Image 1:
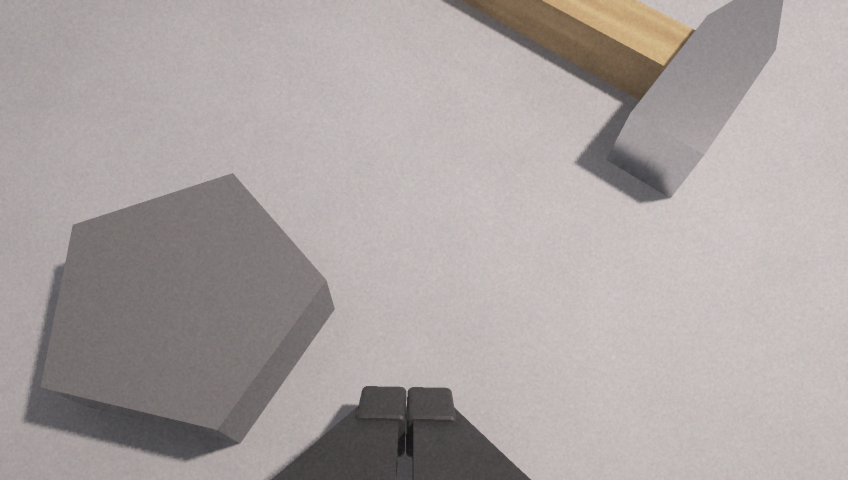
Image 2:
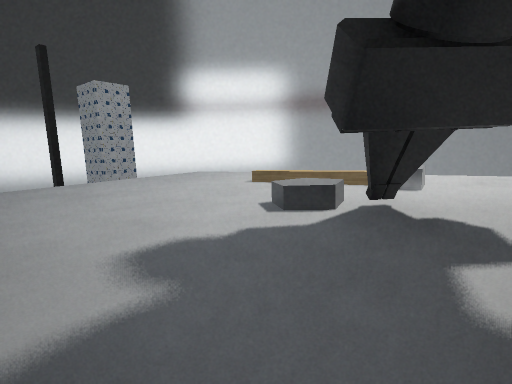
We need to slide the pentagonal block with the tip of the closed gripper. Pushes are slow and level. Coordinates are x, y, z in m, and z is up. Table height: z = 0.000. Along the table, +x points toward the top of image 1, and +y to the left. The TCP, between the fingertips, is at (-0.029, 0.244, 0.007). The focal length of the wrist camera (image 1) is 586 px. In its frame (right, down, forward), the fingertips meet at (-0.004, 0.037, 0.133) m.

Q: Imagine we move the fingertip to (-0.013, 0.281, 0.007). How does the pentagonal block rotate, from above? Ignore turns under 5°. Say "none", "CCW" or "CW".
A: none

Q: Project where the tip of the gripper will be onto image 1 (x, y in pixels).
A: (249, 337)

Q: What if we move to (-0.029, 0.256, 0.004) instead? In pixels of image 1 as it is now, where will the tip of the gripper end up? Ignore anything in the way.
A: (355, 407)

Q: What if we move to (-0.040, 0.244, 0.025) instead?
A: (406, 445)
